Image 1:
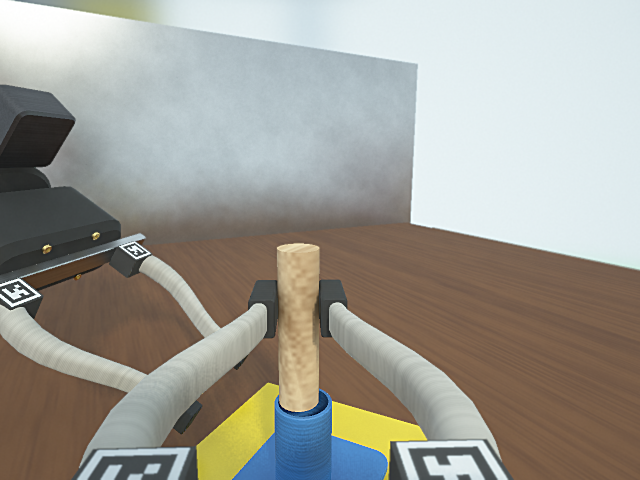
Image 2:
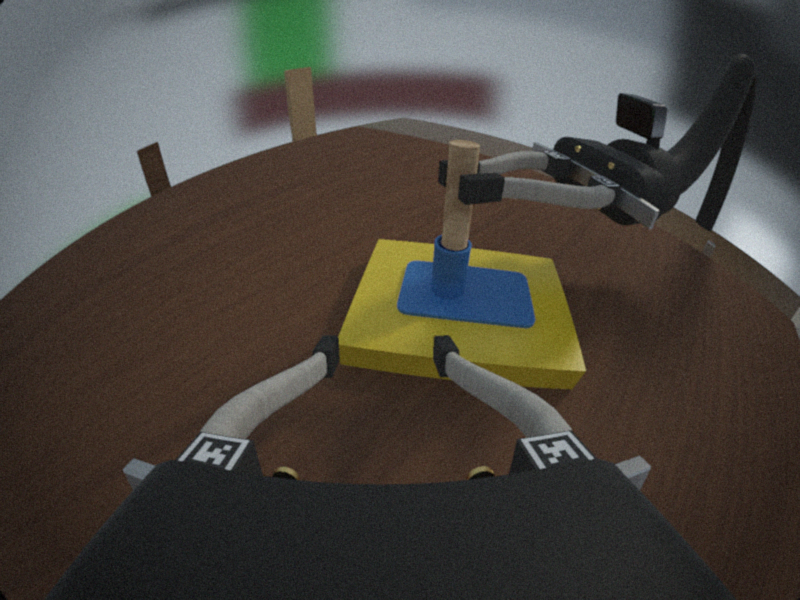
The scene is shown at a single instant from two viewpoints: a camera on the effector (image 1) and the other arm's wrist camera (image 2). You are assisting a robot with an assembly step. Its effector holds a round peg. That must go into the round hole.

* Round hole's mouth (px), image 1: (303, 401)
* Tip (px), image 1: (299, 399)
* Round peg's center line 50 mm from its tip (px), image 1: (298, 283)
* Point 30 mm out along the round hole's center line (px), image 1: (303, 332)
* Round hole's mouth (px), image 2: (453, 242)
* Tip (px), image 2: (454, 243)
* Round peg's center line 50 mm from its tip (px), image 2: (462, 167)
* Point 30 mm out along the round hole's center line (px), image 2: (457, 199)
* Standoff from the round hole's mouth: 0.6 mm
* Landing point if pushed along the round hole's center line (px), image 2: (454, 244)
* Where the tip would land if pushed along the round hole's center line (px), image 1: (299, 401)
